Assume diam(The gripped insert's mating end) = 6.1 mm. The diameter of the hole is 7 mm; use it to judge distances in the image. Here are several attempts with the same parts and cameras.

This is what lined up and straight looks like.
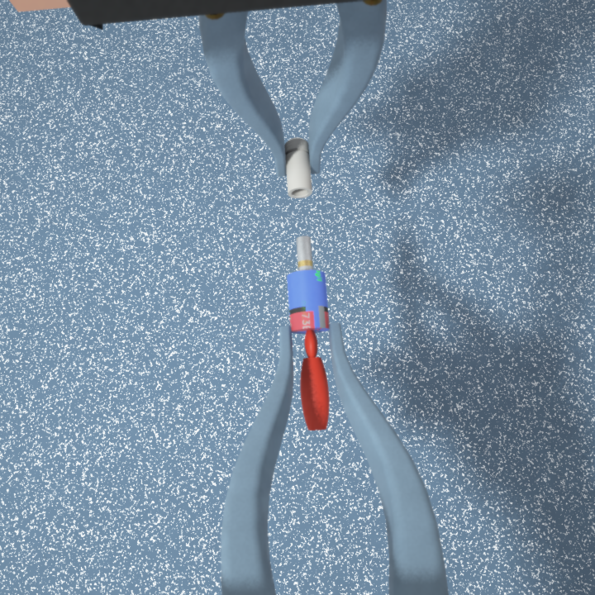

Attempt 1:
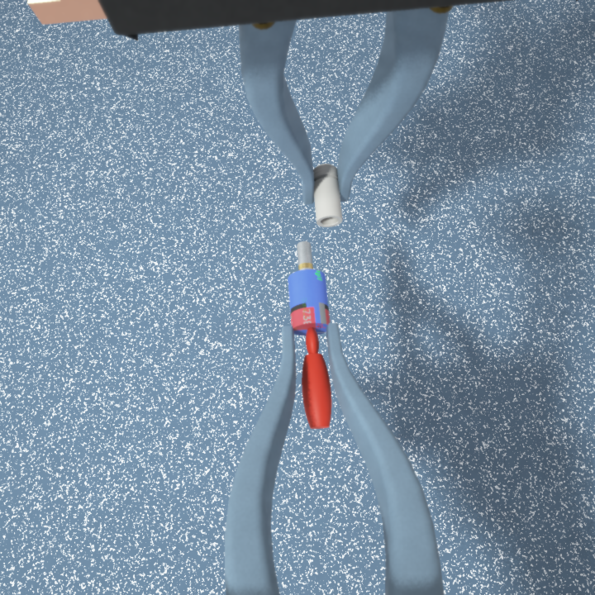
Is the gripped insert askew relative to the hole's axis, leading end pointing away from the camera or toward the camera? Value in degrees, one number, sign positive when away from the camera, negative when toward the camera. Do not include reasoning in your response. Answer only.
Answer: +7

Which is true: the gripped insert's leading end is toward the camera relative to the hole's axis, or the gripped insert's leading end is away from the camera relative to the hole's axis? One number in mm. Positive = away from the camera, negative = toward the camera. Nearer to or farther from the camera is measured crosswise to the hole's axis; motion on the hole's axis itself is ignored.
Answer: +15

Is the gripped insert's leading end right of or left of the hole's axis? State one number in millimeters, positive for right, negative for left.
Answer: -11
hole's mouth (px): (329, 221)
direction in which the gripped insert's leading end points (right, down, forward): [-0.06, -0.92, 0.40]

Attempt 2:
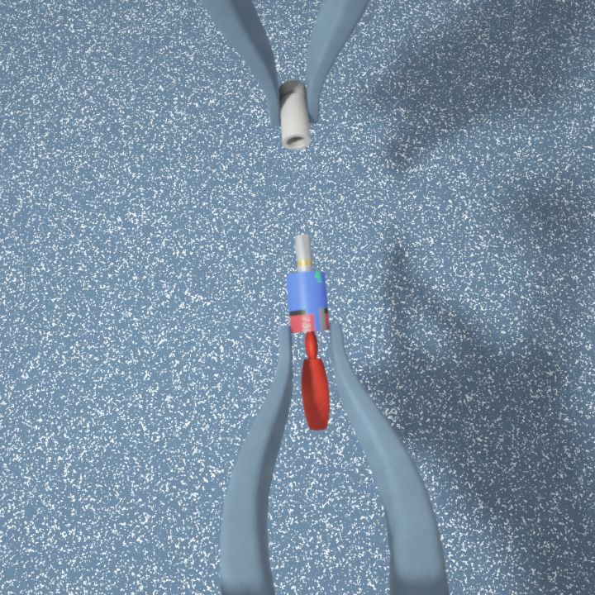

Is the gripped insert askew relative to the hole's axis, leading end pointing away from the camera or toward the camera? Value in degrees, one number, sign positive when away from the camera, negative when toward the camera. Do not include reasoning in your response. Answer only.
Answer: -7

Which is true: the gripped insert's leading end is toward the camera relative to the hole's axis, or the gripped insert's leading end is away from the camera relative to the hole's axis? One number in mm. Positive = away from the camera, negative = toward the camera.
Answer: +21
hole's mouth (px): (296, 142)
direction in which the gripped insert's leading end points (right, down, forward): [-0.08, -0.99, 0.09]

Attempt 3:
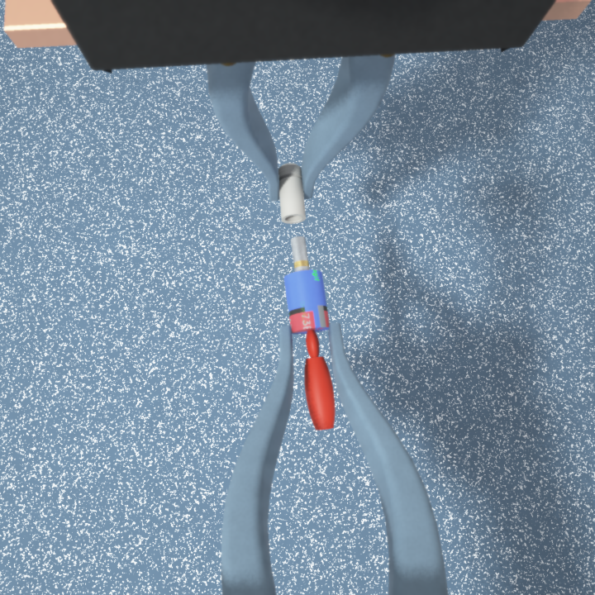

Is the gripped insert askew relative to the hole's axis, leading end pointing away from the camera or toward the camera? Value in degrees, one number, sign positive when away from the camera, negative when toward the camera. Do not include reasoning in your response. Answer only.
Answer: 0

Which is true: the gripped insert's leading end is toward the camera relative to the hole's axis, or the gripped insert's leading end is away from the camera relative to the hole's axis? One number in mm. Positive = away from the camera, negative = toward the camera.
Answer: -2

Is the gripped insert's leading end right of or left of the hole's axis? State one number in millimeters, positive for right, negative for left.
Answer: +1
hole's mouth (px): (293, 219)
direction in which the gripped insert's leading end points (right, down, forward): [-0.13, -0.97, 0.21]

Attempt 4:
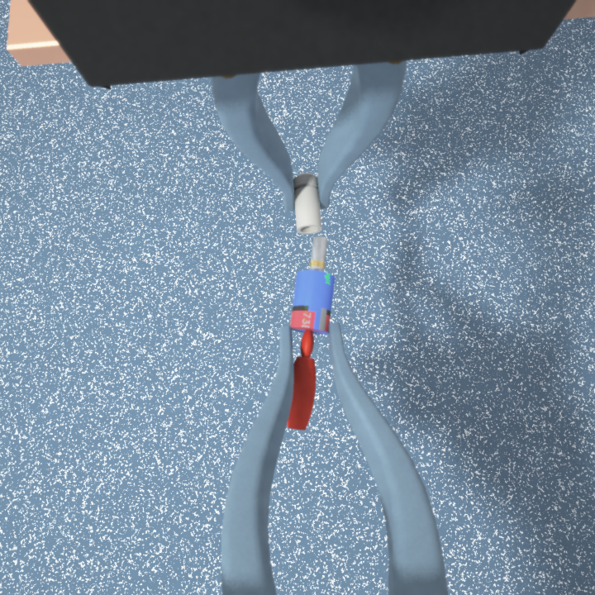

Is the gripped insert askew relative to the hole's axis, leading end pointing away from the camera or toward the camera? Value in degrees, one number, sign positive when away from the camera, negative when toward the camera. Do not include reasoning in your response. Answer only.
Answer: 0

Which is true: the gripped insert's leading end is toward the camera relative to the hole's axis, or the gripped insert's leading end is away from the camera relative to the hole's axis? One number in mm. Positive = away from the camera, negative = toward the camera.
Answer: +2

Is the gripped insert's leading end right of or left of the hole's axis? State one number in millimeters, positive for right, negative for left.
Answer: +4
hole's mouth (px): (309, 229)
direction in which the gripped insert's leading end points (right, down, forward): [0.14, -0.97, 0.21]

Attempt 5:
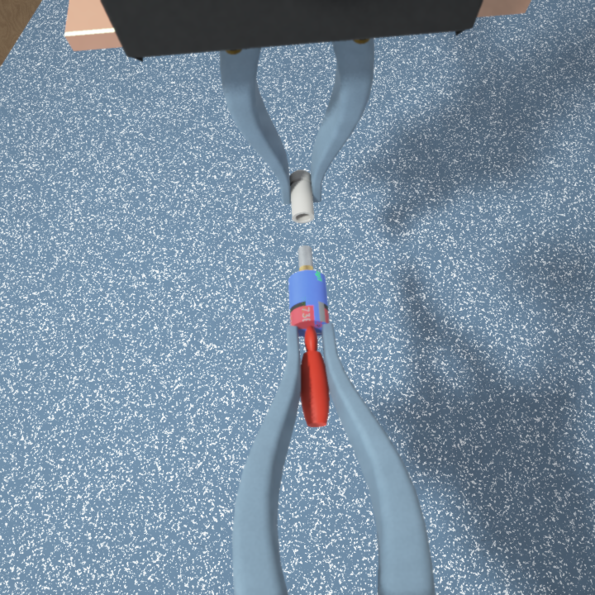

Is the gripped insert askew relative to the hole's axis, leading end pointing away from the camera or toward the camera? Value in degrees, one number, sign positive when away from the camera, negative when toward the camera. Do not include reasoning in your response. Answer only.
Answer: +10

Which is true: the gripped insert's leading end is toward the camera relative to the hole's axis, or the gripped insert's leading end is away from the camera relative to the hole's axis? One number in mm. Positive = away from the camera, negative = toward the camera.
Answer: -6

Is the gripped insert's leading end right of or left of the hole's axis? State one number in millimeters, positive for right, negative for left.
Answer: 0
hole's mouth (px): (303, 217)
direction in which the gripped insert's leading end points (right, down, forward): [-0.04, -0.87, 0.49]

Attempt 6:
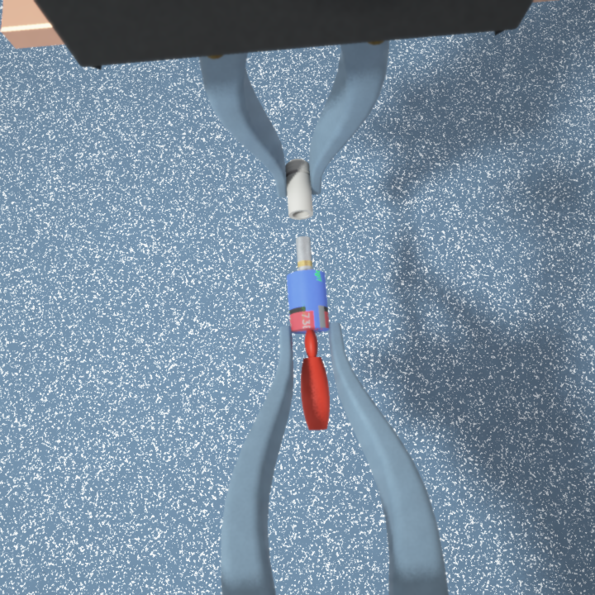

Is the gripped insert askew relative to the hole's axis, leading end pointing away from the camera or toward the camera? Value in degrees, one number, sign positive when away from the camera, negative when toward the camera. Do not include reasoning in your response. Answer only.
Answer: 0

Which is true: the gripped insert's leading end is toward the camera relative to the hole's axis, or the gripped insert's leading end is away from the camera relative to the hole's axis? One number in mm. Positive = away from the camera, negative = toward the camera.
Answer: 0

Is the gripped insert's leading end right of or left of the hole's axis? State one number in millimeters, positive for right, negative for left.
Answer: 0
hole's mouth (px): (300, 214)
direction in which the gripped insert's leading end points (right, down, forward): [-0.07, -0.97, 0.23]

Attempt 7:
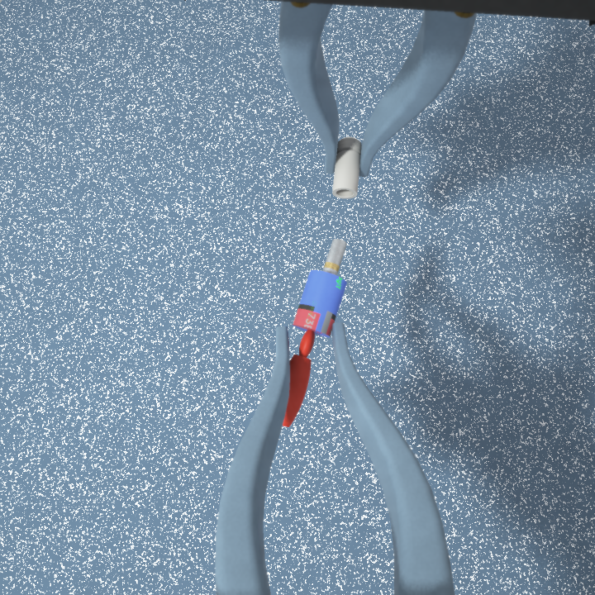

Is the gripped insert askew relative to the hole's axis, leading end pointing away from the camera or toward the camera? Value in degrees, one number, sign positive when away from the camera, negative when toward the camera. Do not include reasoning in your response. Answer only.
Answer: 0

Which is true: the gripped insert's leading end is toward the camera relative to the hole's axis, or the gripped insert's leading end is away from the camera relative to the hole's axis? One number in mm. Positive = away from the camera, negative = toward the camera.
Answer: 0

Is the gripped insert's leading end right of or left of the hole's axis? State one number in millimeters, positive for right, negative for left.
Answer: 0
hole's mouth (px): (344, 193)
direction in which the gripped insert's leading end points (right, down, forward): [0.32, -0.93, 0.17]
